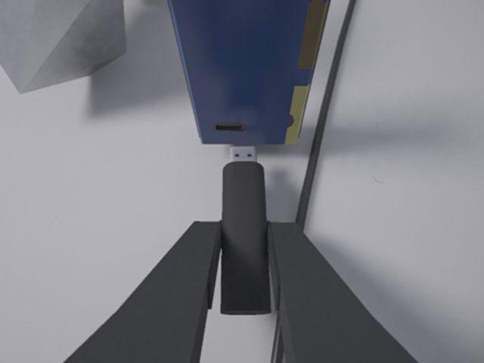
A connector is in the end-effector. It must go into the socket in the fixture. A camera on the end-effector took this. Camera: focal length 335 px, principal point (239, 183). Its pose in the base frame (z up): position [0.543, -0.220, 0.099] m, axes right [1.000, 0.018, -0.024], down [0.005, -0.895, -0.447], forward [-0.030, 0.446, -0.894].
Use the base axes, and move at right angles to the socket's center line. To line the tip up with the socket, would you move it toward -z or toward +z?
+z

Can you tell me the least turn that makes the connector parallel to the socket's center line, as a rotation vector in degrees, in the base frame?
[2, 0, -2]

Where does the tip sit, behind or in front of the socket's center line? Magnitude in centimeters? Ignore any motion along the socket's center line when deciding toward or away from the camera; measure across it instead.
behind, 0.6 cm

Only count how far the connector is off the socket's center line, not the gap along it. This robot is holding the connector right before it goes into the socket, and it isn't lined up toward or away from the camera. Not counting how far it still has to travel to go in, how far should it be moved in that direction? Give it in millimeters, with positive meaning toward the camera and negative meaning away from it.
+6 mm

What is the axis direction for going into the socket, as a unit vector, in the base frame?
[0.00, 1.00, 0.00]

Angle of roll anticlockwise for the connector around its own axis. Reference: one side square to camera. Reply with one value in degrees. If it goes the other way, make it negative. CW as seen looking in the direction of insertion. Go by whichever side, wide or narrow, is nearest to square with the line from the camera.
-1

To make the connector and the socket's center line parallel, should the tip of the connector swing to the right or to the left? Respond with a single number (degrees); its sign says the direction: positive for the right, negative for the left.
2

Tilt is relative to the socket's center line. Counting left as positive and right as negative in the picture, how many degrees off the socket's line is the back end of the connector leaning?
-2°

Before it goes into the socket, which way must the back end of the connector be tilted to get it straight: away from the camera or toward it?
The back end must be tilted 2° away from the camera.

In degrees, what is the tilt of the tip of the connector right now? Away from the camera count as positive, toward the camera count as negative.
+2°

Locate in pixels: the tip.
(243, 148)

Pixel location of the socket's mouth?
(229, 127)

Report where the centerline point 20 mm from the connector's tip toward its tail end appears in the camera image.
(244, 208)

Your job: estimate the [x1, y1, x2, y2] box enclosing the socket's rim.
[214, 124, 243, 130]

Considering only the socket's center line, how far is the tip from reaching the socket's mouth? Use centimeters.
0.4 cm

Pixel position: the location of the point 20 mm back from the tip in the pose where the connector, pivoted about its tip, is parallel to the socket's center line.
(242, 209)

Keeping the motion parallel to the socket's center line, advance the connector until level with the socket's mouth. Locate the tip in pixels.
(243, 138)
